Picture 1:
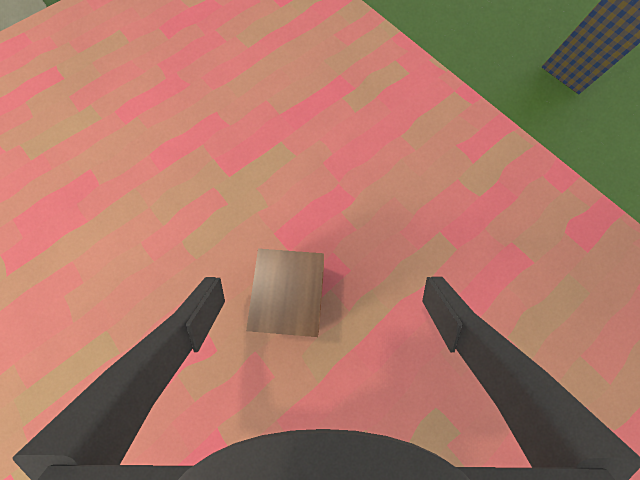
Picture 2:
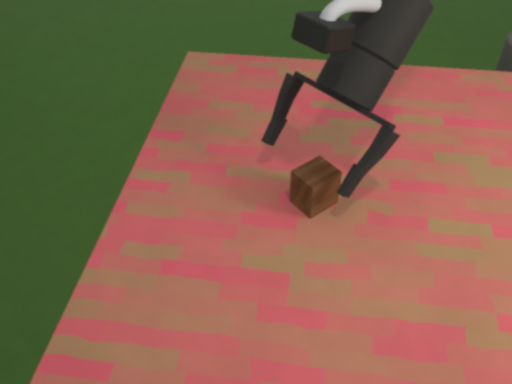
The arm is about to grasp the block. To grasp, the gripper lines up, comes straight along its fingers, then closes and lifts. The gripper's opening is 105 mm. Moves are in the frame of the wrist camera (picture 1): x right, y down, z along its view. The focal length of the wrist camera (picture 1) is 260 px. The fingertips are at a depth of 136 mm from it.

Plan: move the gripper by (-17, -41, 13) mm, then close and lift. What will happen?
The fingers miss it, and close on air.
